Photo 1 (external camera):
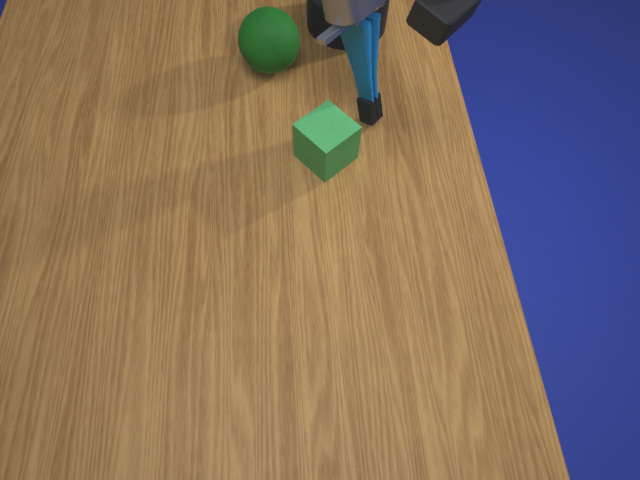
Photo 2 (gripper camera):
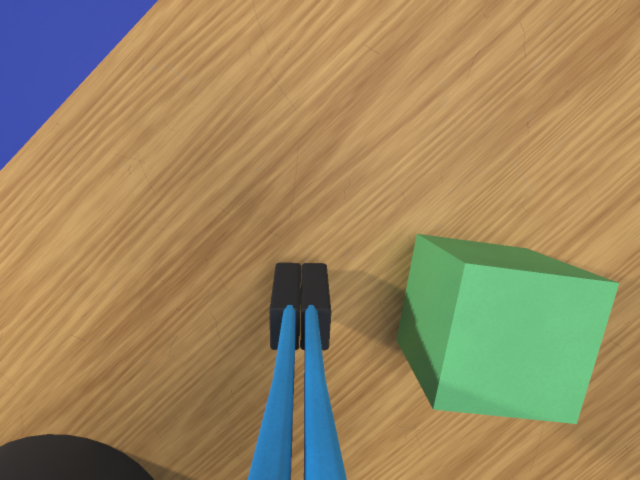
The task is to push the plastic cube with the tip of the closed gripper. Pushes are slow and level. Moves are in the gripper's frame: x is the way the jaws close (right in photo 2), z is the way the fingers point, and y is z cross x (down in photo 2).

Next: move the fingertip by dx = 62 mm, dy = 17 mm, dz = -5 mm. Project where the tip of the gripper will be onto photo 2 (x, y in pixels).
(450, 323)

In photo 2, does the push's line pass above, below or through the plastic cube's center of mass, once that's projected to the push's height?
Below it

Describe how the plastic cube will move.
It slides, and turns counterclockwise by about 20° (seen from above).
